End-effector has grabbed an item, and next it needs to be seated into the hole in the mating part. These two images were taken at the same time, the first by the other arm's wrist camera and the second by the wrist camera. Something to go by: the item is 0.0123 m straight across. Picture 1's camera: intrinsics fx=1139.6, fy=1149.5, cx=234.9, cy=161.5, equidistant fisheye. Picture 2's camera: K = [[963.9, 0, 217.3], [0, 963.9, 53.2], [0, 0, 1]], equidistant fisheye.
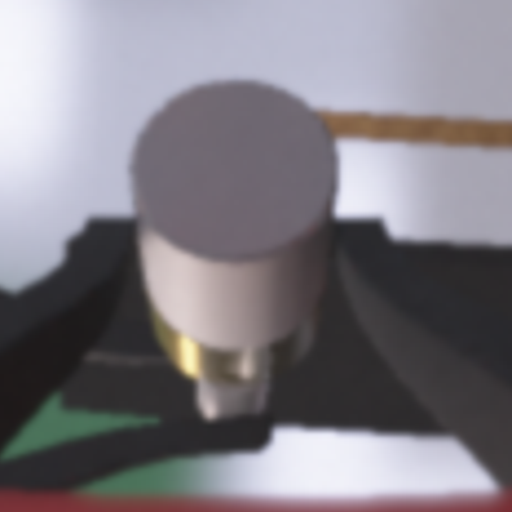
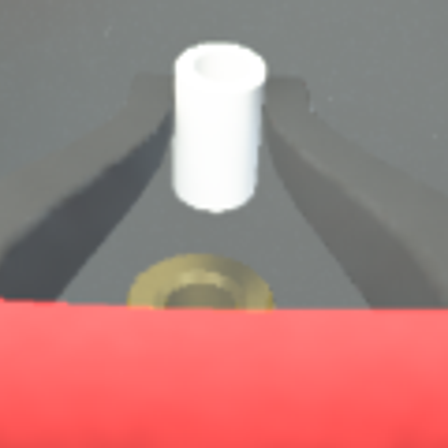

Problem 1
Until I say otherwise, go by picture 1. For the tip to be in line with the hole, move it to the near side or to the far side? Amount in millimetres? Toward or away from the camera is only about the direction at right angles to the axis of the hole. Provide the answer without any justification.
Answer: 2 mm to the near side

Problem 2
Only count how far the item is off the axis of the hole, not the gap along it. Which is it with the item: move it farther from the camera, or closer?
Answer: Move it closer to the camera, 2 mm.

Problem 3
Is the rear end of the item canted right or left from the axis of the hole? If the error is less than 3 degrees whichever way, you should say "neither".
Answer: neither

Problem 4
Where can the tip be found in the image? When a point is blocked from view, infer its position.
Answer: (234,358)

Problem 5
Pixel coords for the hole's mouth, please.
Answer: (236,307)

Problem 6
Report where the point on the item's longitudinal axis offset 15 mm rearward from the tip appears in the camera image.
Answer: (232,385)

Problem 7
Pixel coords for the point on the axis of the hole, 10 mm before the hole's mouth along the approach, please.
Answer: (236,333)

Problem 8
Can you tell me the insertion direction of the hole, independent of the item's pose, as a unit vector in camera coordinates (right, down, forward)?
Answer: [-0.01, -0.51, -0.86]

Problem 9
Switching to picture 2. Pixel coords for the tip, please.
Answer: (214,183)

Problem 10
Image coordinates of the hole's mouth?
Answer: (200,302)

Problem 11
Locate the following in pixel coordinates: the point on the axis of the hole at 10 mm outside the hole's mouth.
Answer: (201,258)

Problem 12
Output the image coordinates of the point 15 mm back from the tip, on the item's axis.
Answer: (219,101)

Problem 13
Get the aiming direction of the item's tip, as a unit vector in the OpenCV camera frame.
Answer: [-0.05, 0.85, 0.52]

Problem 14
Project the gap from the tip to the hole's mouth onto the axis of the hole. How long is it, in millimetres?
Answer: 26 mm

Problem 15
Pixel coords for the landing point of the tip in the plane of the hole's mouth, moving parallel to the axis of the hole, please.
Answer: (211,304)

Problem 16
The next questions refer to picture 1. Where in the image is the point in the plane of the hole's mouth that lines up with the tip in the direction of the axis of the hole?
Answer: (233,296)
